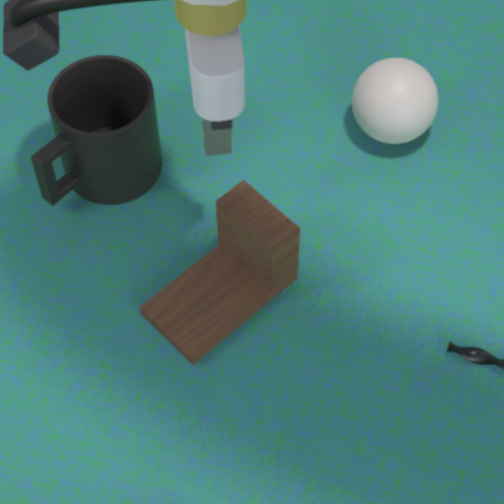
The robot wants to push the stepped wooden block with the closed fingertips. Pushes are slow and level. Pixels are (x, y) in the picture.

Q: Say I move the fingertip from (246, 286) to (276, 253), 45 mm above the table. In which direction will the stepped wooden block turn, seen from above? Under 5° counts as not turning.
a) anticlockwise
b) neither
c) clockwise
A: a
